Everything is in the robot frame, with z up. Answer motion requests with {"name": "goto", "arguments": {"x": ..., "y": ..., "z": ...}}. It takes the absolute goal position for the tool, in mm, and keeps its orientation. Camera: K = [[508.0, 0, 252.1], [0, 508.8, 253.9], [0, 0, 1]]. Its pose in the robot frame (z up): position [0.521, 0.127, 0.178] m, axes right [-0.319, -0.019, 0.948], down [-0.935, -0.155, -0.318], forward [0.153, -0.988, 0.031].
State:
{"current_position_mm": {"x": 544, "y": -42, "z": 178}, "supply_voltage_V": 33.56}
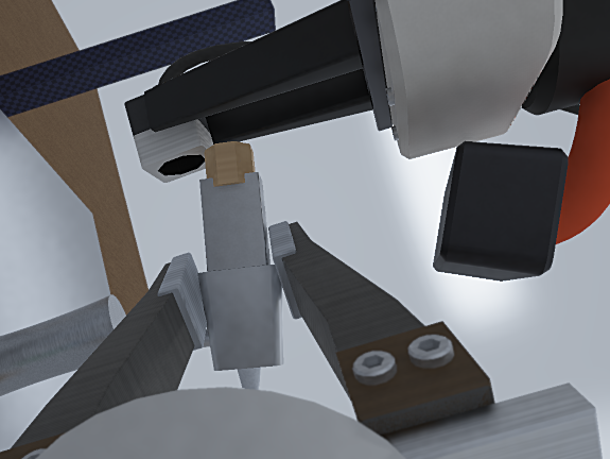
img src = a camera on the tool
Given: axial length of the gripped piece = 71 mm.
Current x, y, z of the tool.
{"x": 544, "y": -42, "z": 178}
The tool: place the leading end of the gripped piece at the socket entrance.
{"name": "goto", "arguments": {"x": 547, "y": -51, "z": 161}}
